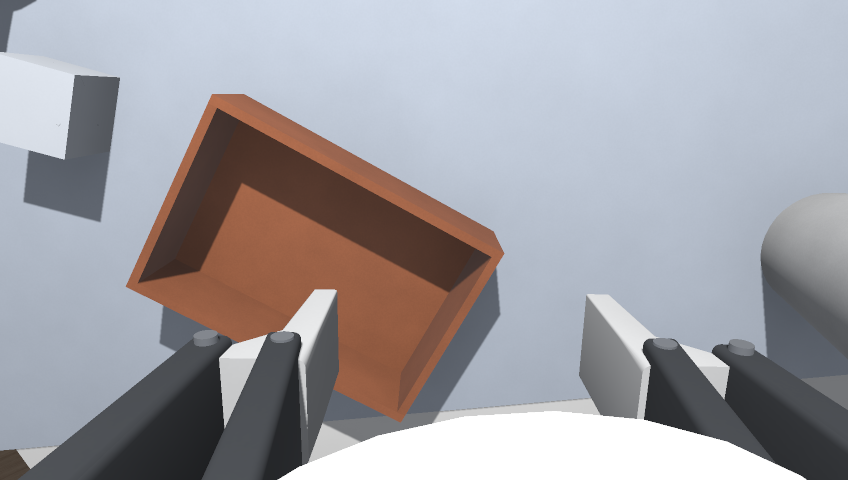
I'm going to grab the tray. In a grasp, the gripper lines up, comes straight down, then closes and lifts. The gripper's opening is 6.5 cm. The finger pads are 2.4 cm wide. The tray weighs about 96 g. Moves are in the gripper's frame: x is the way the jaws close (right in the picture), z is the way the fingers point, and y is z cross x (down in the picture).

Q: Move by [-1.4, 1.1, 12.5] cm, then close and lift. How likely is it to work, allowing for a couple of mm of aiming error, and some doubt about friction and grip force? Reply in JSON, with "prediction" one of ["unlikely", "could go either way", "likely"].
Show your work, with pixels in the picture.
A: Open fingertips: [348, 247] and [482, 249]
Their height above the table: 1.1 cm
Way in: a finger hits the tray at [490, 245].
Answer: {"prediction": "unlikely"}

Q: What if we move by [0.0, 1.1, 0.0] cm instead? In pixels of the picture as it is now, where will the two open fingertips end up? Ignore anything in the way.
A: [338, 369] and [579, 373]

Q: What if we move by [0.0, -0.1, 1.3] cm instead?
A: [344, 311] and [570, 315]
